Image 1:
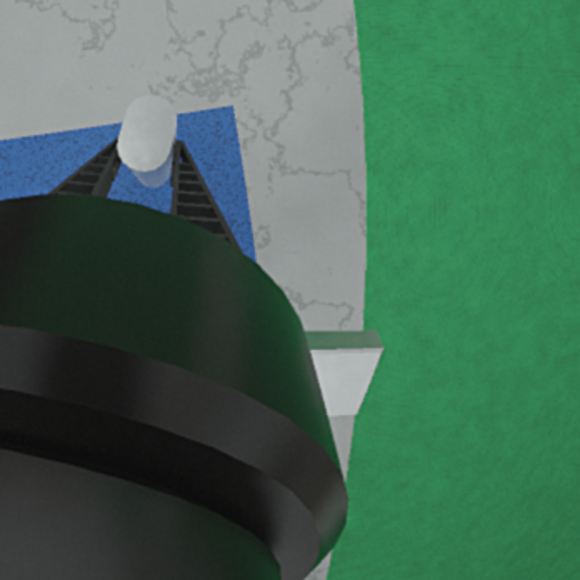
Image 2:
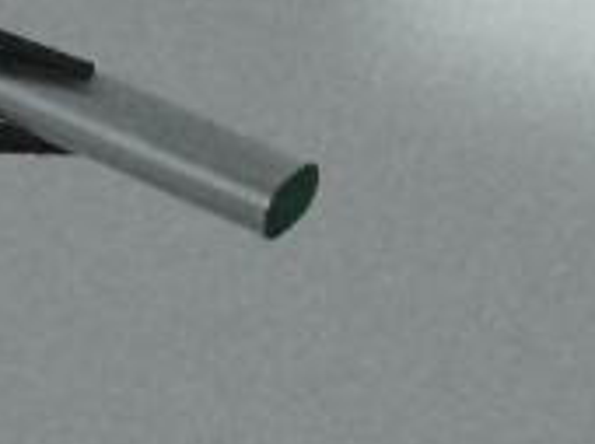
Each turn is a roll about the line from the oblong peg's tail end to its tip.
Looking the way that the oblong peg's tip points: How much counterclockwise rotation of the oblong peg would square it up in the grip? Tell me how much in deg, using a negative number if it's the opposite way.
10

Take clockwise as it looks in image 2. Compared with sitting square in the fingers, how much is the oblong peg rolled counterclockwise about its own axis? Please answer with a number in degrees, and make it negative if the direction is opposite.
10

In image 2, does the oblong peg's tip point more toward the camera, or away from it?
Toward
